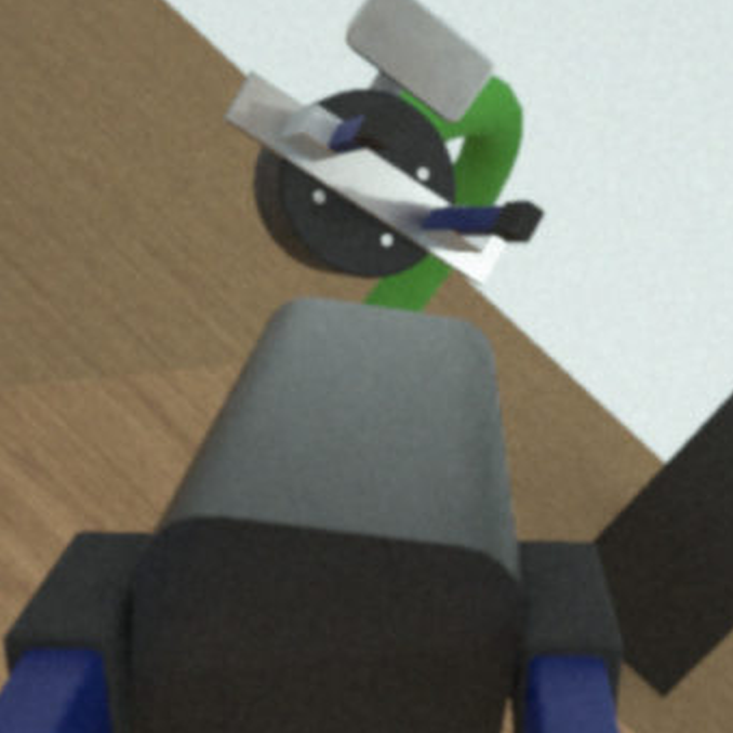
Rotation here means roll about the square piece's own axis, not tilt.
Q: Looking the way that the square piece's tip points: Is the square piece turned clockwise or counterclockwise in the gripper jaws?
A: clockwise
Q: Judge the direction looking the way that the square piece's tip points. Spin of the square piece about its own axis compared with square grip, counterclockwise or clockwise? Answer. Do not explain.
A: clockwise
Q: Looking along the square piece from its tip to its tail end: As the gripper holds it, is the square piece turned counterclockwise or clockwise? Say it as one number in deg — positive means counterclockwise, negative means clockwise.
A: 7
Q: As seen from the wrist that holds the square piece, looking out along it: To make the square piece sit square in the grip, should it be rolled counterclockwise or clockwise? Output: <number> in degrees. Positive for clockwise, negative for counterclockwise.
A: -7
